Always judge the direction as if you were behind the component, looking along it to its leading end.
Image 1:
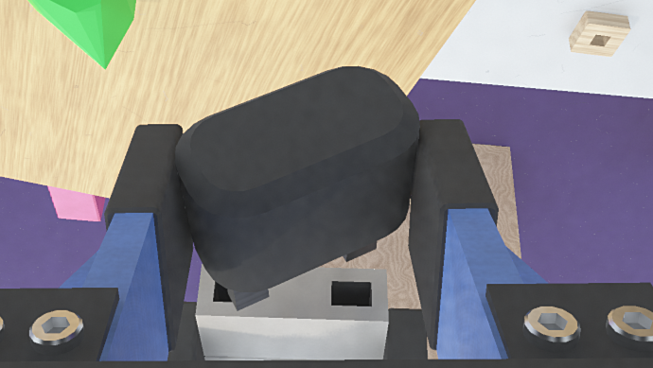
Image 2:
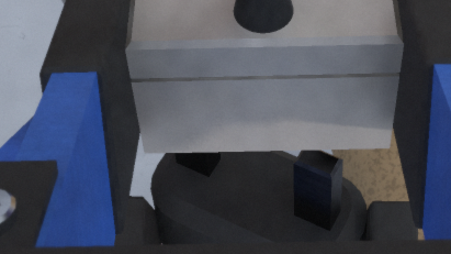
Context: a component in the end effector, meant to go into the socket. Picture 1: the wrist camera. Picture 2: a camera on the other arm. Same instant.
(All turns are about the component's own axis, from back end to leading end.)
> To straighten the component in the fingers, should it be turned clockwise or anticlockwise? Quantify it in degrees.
26 deg clockwise
